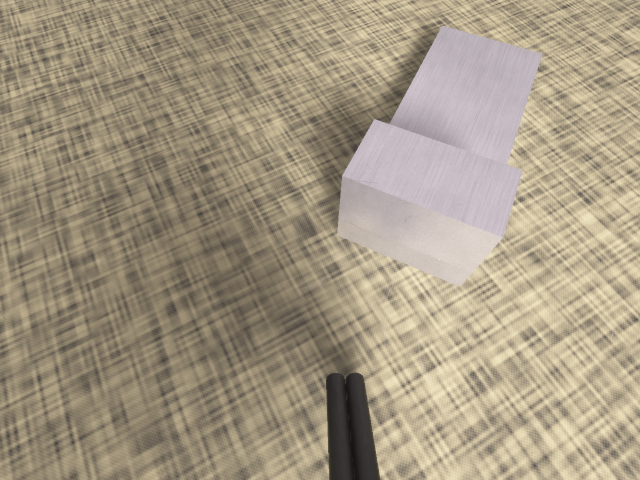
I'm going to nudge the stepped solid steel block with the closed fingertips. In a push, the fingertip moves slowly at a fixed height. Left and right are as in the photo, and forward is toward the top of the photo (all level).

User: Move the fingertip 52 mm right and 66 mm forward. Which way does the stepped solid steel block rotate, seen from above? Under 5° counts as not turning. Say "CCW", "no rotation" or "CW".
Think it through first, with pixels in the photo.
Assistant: The push goes from (345, 381) to (454, 229).
In the photo, it goes mostly up.
The center of mass is at (443, 150). Projected to the push's height, it's at (438, 161).
The push's line passes right of the center of mass.
Pushing up, right of the center of mass, turns it counterclockwise.
Answer: CCW

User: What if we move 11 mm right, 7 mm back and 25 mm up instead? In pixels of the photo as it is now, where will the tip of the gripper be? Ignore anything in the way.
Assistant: (387, 394)

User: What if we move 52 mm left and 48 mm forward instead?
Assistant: (221, 264)

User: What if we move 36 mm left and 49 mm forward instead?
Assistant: (257, 262)
